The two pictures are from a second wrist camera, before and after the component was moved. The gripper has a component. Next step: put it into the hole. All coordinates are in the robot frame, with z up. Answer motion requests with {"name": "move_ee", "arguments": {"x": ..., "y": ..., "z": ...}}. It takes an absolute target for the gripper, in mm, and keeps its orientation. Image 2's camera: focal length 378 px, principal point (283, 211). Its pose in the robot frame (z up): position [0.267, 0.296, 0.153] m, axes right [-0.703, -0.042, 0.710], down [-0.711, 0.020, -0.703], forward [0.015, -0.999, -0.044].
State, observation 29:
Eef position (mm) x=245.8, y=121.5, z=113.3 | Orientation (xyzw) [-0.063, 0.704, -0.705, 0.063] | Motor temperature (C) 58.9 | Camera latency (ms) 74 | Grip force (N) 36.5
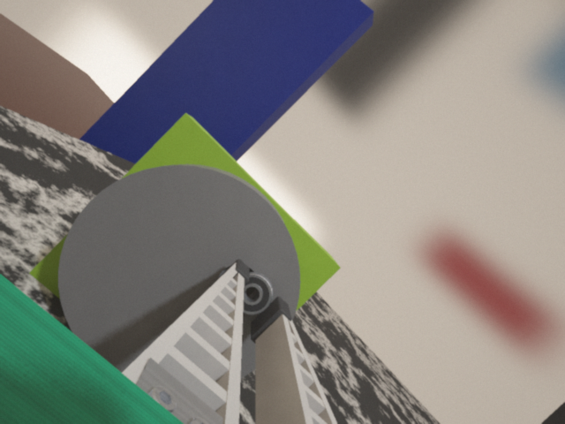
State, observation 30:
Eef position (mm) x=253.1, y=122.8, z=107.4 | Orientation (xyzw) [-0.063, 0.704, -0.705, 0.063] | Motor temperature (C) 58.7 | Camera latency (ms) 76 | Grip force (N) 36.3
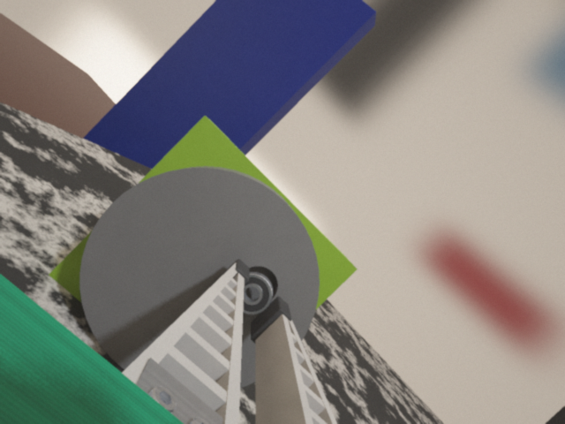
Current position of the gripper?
x=253.1, y=122.8, z=107.4

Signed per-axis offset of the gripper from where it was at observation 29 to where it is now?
x=7.3, y=1.3, z=-5.9

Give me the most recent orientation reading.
[-0.063, 0.704, -0.705, 0.063]
